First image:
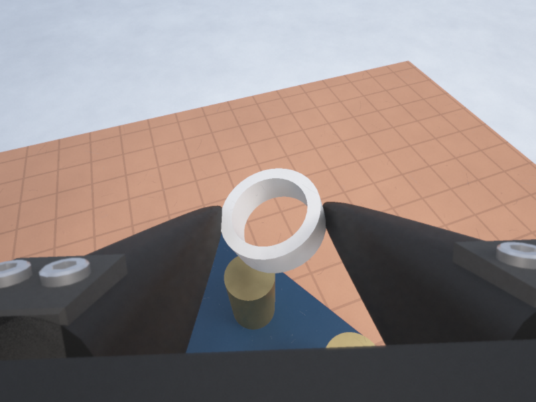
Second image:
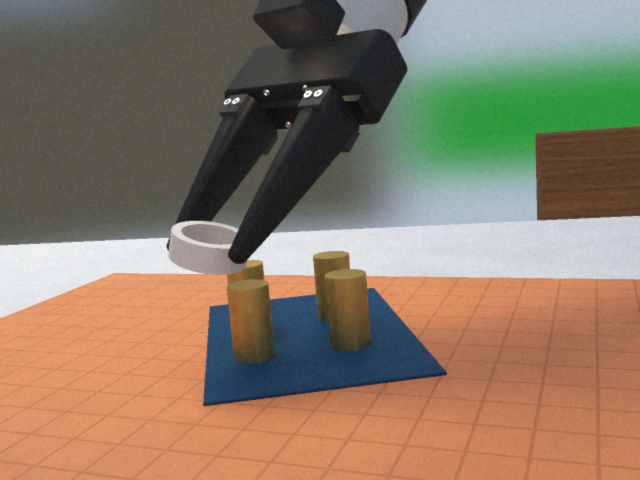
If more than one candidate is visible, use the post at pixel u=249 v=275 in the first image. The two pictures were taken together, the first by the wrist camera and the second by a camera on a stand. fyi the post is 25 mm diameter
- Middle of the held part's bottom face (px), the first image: [278, 227]
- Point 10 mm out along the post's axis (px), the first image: [248, 266]
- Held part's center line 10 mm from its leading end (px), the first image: [272, 217]
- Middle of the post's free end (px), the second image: [247, 284]
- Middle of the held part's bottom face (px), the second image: [207, 259]
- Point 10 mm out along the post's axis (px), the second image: [245, 268]
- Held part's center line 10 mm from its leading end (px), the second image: [209, 243]
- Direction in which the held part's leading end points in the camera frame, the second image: [-0.18, 0.94, 0.30]
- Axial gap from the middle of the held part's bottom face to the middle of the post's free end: 17.7 mm
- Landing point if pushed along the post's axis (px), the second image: [210, 288]
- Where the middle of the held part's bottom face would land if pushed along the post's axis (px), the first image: [277, 246]

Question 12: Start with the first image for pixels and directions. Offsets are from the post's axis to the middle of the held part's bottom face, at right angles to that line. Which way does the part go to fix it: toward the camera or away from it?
Toward the camera, 15.8 mm.

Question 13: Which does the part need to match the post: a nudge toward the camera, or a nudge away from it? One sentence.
It needs a nudge toward the camera.

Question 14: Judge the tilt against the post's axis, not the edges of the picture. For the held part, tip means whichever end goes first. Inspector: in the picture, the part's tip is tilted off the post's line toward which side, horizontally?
Right

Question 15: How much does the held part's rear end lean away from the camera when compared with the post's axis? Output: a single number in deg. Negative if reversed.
-4

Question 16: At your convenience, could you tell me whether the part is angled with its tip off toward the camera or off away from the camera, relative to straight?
Away

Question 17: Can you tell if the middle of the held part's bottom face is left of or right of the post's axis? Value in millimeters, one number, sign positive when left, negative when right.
-14.8

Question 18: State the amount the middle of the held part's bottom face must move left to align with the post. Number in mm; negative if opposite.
14.8

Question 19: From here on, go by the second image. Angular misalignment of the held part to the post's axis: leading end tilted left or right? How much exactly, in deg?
14° left

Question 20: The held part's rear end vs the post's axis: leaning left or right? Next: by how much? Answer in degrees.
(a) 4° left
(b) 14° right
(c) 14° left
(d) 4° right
b
